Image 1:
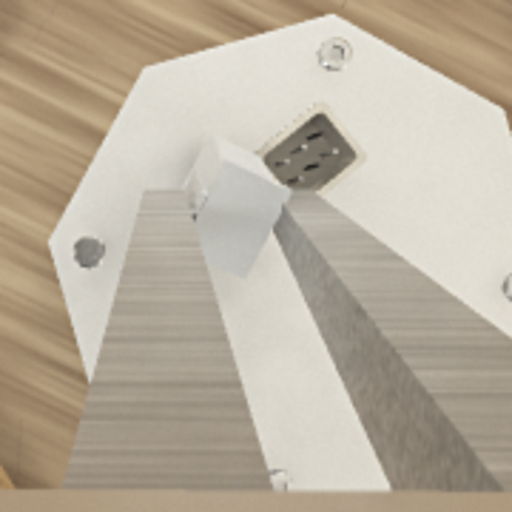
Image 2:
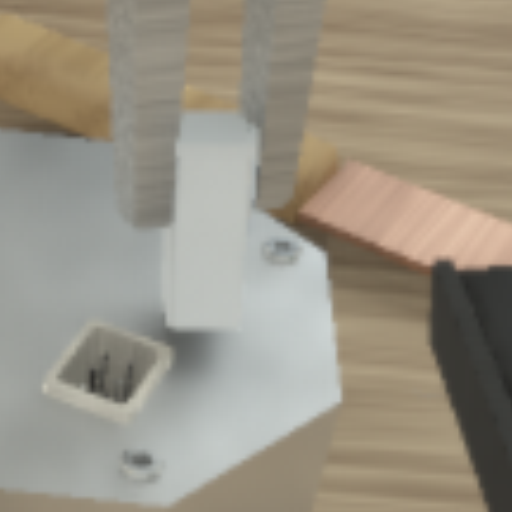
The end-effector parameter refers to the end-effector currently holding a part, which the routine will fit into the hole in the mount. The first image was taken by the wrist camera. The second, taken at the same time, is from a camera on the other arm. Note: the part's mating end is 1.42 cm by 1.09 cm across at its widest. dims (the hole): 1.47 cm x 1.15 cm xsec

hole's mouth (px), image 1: (310, 157)
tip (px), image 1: (218, 179)
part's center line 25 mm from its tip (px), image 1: (232, 214)
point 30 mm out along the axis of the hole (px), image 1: (355, 142)
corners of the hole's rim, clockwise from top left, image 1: (260, 158), (321, 109), (359, 157), (298, 206)
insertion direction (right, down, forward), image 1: [-0.04, 0.01, 1.00]
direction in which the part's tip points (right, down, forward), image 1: [0.01, -0.26, 0.96]
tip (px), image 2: (199, 311)
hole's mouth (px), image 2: (110, 364)
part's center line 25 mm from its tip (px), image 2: (208, 155)
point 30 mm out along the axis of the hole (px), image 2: (135, 199)
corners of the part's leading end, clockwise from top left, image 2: (160, 293), (229, 294), (240, 330), (168, 330)
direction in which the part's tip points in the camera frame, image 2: [-0.02, 0.90, 0.43]
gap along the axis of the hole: 2 mm
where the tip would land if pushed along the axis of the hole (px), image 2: (197, 323)
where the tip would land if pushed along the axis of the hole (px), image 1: (217, 180)

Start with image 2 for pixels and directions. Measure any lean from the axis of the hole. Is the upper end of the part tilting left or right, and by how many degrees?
Left, 6 degrees

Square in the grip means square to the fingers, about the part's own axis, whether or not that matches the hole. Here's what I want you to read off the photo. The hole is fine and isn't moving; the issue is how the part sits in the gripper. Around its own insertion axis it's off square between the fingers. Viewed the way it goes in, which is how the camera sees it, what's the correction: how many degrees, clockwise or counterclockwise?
25 degrees counterclockwise

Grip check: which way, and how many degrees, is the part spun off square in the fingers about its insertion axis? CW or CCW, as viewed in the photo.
CW 25°

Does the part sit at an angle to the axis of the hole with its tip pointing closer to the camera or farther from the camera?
closer

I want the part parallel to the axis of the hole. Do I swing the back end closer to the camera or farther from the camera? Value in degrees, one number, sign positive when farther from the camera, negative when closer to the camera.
-15

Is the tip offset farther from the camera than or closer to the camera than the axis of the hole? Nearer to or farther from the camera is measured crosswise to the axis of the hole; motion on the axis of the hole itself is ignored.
farther

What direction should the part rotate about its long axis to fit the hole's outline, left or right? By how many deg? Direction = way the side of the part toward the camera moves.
left, 26°

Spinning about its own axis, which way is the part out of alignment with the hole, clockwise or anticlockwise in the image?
It's out anticlockwise.

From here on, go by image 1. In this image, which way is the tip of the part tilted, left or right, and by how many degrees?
Right, 3 degrees

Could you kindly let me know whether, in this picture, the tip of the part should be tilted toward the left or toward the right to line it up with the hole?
The tip should be tilted toward the left.
